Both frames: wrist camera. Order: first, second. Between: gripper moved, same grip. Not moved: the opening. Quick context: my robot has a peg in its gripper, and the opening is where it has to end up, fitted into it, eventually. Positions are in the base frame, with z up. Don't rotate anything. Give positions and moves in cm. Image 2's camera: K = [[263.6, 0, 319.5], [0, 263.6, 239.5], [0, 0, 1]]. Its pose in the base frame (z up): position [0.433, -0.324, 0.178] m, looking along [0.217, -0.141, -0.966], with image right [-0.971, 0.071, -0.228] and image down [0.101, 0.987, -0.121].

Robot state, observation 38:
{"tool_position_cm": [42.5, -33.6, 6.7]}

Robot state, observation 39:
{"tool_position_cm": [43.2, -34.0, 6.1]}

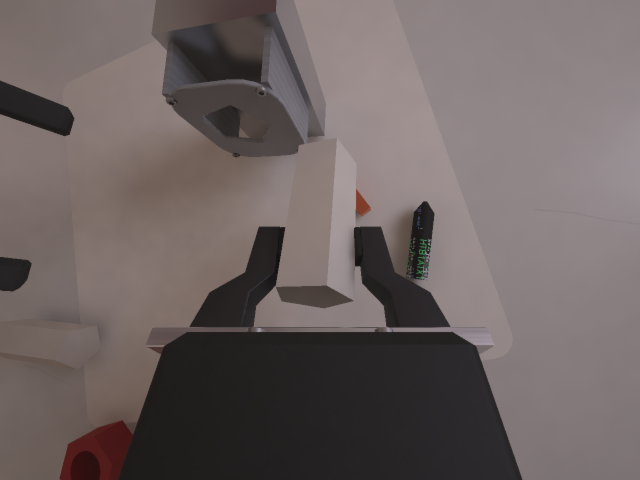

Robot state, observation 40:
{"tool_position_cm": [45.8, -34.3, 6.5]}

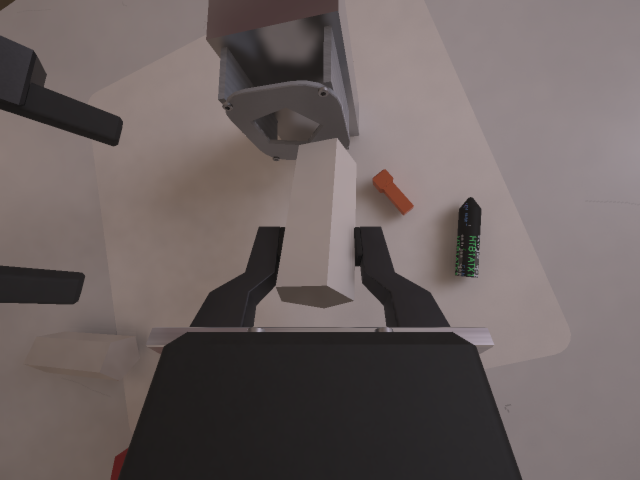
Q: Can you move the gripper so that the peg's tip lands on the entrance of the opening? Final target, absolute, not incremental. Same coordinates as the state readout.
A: [47.4, -35.8, 7.4]
